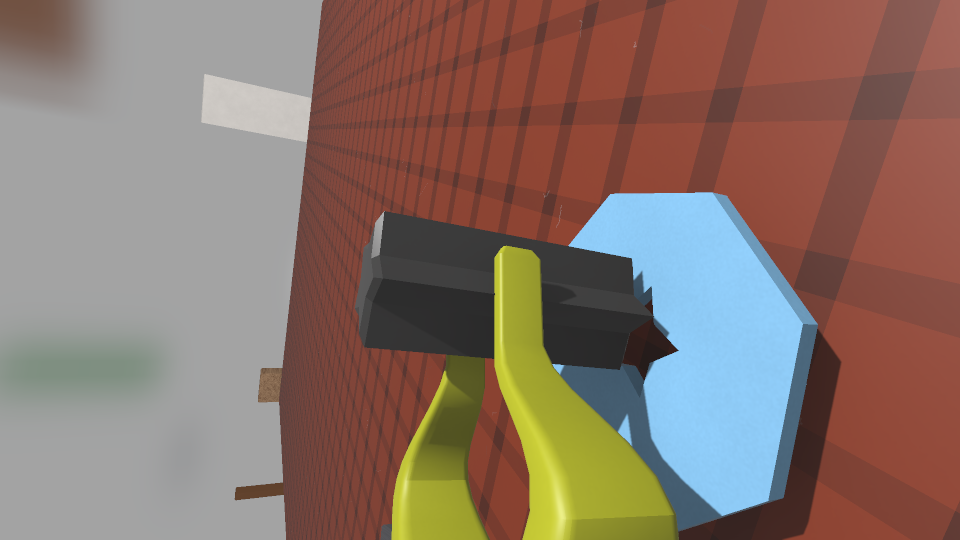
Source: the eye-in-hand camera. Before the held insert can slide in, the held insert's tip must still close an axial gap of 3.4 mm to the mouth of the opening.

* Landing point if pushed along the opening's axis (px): [630, 313]
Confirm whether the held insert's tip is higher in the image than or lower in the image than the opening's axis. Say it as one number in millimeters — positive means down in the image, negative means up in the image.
-5.7
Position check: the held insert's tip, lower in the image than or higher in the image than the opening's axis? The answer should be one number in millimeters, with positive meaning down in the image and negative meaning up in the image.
-5.7
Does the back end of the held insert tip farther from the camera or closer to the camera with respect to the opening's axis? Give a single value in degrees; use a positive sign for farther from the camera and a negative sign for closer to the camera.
4.4
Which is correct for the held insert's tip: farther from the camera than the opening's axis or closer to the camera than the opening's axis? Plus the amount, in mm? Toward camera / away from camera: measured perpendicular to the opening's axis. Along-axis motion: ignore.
0.8 mm farther
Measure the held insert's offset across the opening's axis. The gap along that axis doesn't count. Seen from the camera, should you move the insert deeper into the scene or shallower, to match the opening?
Shallower
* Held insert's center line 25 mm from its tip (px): [521, 299]
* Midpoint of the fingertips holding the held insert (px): [489, 271]
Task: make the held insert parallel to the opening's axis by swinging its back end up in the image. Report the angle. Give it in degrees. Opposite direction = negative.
-4.1
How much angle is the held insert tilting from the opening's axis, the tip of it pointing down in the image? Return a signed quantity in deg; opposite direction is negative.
4.1
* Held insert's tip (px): [618, 313]
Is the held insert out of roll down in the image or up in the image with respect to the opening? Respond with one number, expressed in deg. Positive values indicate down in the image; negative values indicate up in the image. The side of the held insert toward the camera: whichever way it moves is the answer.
-3.9
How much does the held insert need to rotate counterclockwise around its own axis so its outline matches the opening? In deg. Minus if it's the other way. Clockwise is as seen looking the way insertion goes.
-3.9
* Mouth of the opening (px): [632, 338]
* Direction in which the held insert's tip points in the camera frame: [0.92, 0.15, 0.35]
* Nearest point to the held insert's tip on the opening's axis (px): [621, 338]
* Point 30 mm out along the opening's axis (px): [520, 335]
